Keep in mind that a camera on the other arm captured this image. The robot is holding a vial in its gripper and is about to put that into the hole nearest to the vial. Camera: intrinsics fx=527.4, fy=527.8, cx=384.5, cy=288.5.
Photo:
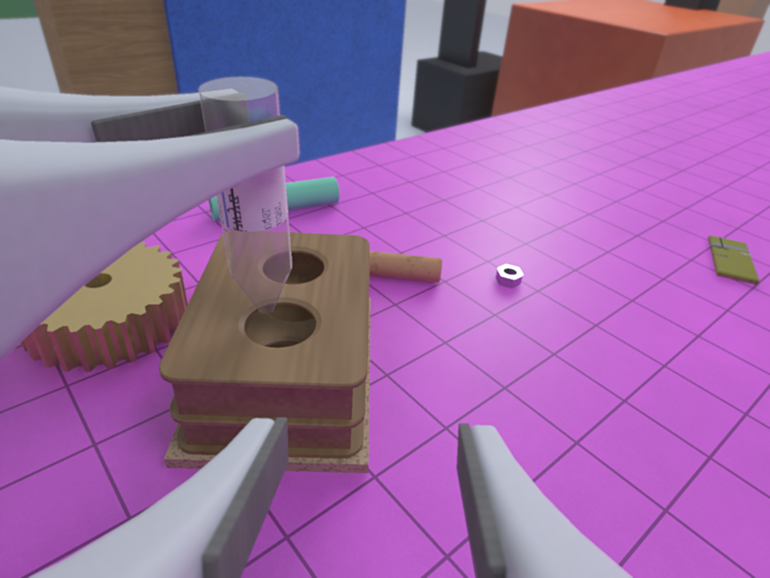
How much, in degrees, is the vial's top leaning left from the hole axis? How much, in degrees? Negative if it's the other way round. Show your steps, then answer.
Lower end at [266, 309]
50 mm back along its center line: [244, 134]
If it were straight, that would be at [251, 131]
The difference has a component of 6.9 px left
At about 4.66 px/mm, that's 6.9 / 4.66 = 1.5 mm
Its top leans asin(1.5 / 50) = 2° that way, so its lower end points right
So: 2

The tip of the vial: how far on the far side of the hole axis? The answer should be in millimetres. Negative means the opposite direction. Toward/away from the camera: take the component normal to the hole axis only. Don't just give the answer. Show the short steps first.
Lower end at [266, 309], hole at [280, 321]
Gap along the axis ≈ 2.1 mm
Pushed straight in, it lands at [266, 315]
Its miss has a component of 7.6 px away from the camera
Scale that way ≈ 2.25 px/mm
Offset = 7.6 / 2.25 = 3.4 mm
So: 3.4

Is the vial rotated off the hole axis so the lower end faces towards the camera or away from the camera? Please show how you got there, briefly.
If it were straight, the vial would be seen about 52° from end-on
It's seen about 51° from end-on
Its top leans 52 - 51 = 1° towards the camera, so its lower end points away from the camera
So: Away

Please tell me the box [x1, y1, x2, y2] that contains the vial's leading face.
[259, 304, 273, 313]

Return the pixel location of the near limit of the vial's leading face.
[266, 313]

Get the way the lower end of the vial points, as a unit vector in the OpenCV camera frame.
[-0.04, 0.79, 0.61]
